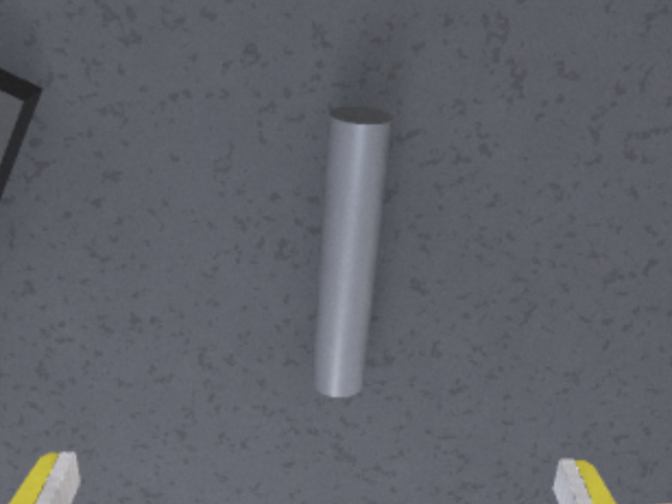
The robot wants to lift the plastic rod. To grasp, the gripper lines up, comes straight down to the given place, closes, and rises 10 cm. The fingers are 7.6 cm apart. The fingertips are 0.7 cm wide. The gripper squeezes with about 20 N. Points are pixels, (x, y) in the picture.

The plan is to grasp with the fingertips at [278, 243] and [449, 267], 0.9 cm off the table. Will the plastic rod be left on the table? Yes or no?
No
